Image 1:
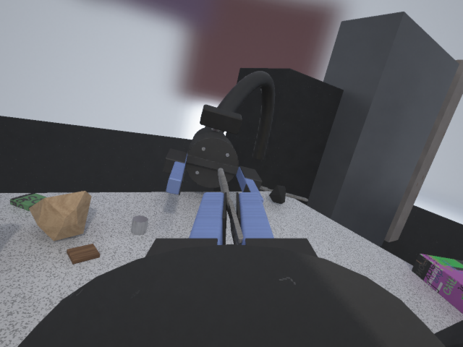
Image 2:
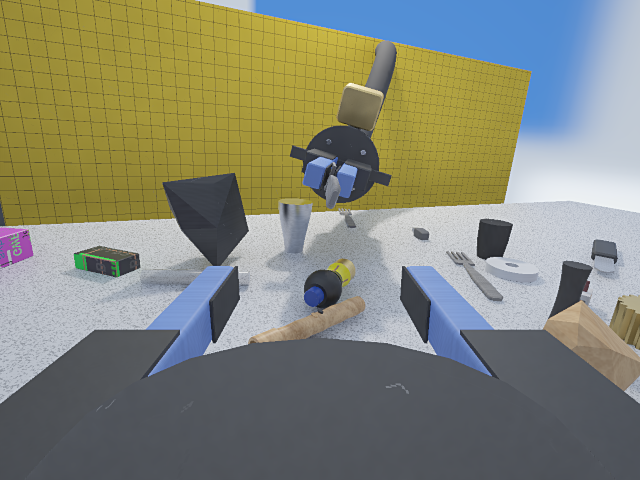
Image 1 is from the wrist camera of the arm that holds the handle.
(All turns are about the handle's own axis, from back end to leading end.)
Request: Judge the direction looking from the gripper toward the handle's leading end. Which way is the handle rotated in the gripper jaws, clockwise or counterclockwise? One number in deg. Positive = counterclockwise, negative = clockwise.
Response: 4
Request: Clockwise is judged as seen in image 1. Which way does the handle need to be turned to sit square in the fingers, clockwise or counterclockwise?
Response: Clockwise
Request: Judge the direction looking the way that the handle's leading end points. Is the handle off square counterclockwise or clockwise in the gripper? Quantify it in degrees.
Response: Counterclockwise, 4°
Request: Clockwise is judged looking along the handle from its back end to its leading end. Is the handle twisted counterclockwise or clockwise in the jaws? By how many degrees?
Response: Counterclockwise, 4°
